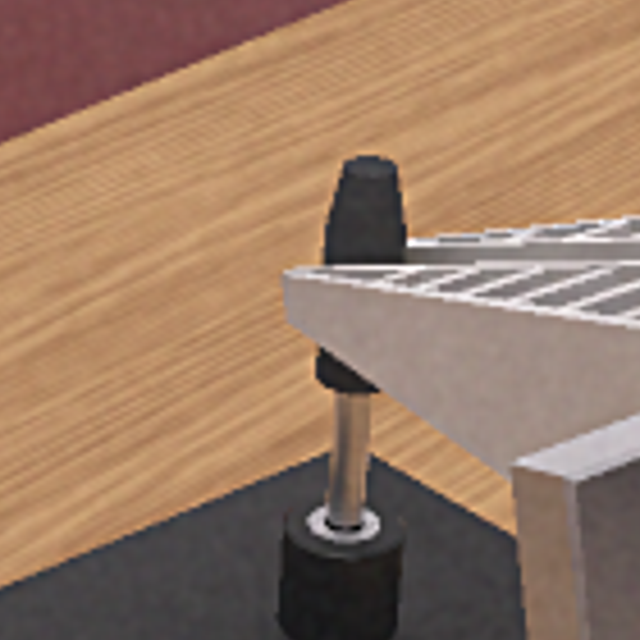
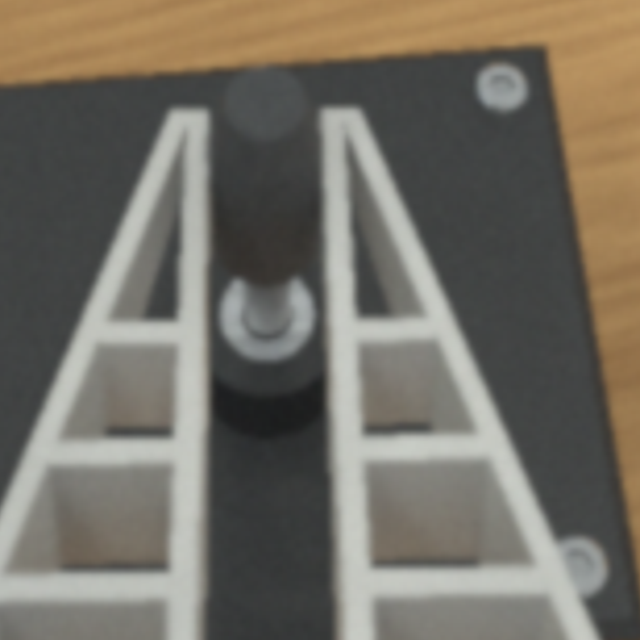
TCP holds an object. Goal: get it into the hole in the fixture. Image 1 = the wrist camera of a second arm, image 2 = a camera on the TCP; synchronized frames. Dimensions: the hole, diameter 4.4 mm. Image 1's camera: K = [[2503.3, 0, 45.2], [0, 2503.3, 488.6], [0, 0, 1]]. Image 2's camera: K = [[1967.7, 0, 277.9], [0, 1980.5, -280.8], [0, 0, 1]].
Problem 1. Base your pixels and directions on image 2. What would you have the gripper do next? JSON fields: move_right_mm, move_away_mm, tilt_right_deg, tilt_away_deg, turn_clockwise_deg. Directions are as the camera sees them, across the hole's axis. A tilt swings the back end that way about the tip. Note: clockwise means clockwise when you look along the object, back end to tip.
{"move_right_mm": 0.0, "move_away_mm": 0.0, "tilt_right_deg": 0, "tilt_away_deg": 0, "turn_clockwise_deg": 0}
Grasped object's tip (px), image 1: (344, 521)
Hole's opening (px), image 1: (344, 523)
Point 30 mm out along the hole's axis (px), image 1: (362, 274)
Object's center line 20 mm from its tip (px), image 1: (356, 359)
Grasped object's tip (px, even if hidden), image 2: (267, 313)
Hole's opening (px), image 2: (267, 314)
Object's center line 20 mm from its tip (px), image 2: (266, 224)
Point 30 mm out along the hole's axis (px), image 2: (265, 173)
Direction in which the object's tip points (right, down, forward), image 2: [0.00, 0.58, 0.82]
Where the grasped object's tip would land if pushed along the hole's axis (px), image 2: (267, 314)
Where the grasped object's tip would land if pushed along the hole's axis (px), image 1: (344, 523)
